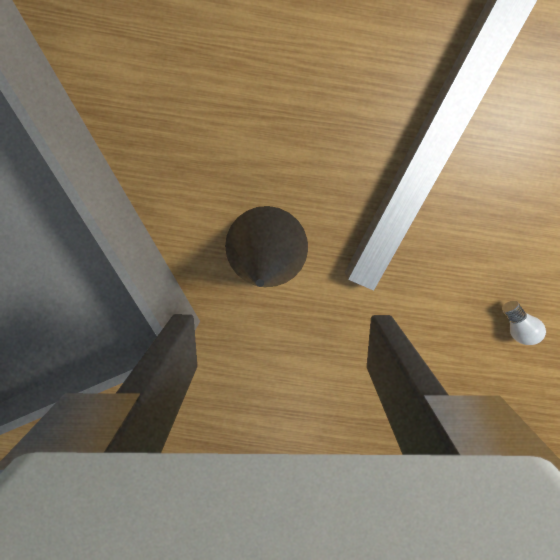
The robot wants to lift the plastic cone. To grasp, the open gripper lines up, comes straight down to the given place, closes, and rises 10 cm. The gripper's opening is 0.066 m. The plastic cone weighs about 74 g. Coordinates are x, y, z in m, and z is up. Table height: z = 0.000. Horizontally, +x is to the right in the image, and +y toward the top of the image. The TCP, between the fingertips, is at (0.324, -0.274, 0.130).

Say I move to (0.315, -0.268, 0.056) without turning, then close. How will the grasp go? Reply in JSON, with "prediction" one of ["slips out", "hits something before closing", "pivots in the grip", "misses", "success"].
{"prediction": "success"}

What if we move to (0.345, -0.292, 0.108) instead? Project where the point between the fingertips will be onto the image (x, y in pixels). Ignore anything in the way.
(326, 353)

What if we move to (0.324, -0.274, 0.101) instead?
(282, 311)
